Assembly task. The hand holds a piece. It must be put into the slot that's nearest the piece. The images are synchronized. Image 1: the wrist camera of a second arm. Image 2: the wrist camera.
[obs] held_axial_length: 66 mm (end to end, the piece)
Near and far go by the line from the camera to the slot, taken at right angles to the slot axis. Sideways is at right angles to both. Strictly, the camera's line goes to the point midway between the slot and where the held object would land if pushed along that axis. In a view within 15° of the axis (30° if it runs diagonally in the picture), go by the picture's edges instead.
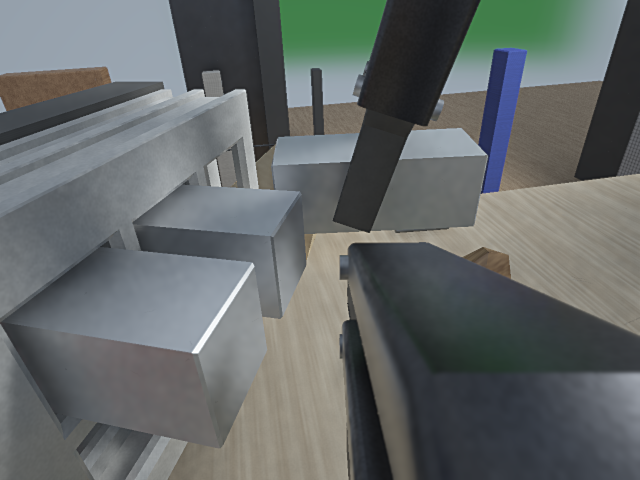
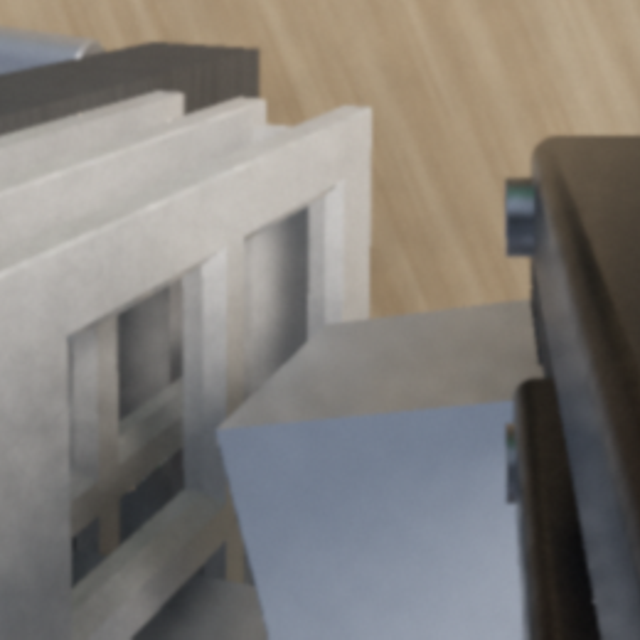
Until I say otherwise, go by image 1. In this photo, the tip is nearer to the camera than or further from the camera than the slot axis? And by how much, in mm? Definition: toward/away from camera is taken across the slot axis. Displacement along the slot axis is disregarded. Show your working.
Image 1: tip at (278, 185), slot at (232, 191)
Image 2: tip at (301, 493), slot at (156, 430)
Let g be the gap along the axis, d the offset away from image 1's camera, and s the offset downward in image 1
s ≈ -3.4 mm
In image 1 it looks 15.5 mm out along the axis: 0.9 g + 0.43 d + 0.01 s = 15.5
In image 2 it looks 3.6 mm across the axis (down is positive): -1.0 d - 0.04 s = 3.6
Solving: g = 18.9 mm, d = -3.5 mm
Answer: Nearer, 3.5 mm

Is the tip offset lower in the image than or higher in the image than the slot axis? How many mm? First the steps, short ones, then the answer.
Tip at (278, 185), slot at (232, 191)
Gap along the axis ≈ 18.9 mm
Pushed straight in, it lands at (228, 182)
Its miss has a component of 9.4 px toward the top of the picture
Scale that way ≈ 2.78 px/mm
Offset = 9.4 / 2.78 = 3.4 mm
Answer: Higher, 3.4 mm

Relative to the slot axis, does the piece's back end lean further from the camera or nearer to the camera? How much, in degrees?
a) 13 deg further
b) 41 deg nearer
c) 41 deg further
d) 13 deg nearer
a

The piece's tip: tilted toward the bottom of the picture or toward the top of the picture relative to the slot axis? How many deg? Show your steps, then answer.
Tip at (278, 185)
50 mm back along its center line: (422, 178)
If it were straight, that would be at (426, 193)
The difference has a component of 15.9 px toward the top of the picture
At about 3.04 px/mm, that's 15.9 / 3.04 = 5.2 mm
Its back end leans asin(5.2 / 50) = 6° that way, so its tip points toward the bottom of the picture
Answer: Down, 6 deg

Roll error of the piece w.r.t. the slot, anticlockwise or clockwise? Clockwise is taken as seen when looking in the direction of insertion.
Anticlockwise

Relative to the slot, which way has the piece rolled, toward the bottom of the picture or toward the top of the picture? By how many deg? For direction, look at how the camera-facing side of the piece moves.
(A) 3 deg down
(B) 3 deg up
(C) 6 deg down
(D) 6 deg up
A
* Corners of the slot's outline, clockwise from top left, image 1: (207, 169), (241, 143), (251, 209), (222, 243)
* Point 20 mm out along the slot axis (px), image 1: (283, 195)
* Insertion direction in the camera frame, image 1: [-0.97, -0.08, 0.22]
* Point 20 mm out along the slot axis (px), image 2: (330, 459)
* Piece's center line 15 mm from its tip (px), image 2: (442, 482)
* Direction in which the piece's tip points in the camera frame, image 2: [-0.93, 0.18, 0.33]
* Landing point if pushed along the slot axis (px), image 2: (134, 463)

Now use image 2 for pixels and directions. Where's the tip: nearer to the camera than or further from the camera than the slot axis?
Nearer

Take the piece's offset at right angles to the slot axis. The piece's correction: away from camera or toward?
Away from the camera.
